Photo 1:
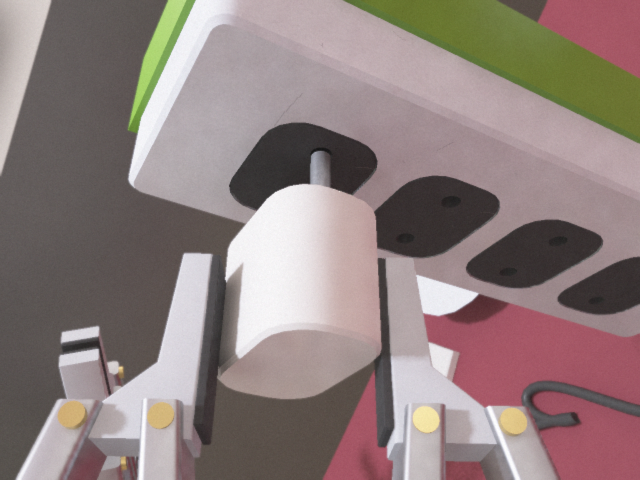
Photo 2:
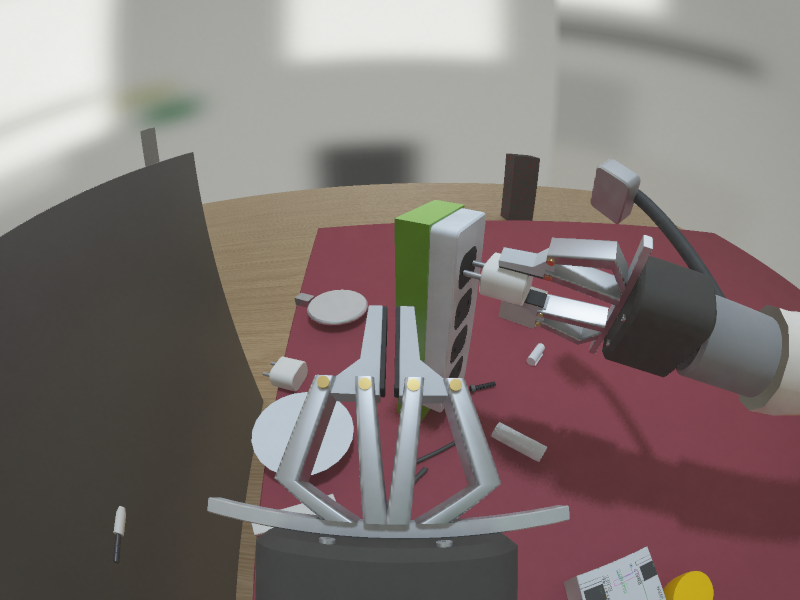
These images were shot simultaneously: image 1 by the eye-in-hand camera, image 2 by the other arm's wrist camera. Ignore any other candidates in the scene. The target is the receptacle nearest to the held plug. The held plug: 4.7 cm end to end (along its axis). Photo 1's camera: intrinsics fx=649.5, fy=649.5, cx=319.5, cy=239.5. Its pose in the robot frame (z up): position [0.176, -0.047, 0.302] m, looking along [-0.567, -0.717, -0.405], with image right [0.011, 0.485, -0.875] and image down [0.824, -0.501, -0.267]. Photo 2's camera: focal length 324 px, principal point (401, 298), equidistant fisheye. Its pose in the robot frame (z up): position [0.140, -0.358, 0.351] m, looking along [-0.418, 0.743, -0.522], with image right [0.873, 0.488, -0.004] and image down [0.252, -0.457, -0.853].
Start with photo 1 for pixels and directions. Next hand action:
It's lined up and straight, so guide it straight in.
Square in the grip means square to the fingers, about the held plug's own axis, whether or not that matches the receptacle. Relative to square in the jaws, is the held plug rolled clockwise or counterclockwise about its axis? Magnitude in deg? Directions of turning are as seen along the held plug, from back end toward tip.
clockwise, 28 deg
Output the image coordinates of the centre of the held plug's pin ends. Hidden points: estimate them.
(300, 178)
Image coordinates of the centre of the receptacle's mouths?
(301, 177)
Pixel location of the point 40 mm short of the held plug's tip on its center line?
(295, 337)
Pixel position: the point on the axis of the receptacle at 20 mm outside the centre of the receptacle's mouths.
(299, 250)
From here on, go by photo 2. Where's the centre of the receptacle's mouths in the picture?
(468, 267)
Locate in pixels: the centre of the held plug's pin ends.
(468, 267)
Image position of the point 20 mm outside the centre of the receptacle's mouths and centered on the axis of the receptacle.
(493, 274)
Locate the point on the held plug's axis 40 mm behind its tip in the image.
(520, 281)
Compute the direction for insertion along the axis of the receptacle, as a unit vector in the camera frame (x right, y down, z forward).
[-0.85, -0.27, 0.45]
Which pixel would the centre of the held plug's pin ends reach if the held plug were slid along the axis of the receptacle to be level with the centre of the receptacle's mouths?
(468, 267)
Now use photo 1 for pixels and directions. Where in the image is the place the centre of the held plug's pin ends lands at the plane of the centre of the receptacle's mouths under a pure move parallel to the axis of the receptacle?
(300, 178)
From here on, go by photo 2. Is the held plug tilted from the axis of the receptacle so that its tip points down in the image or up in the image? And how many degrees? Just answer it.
0 deg
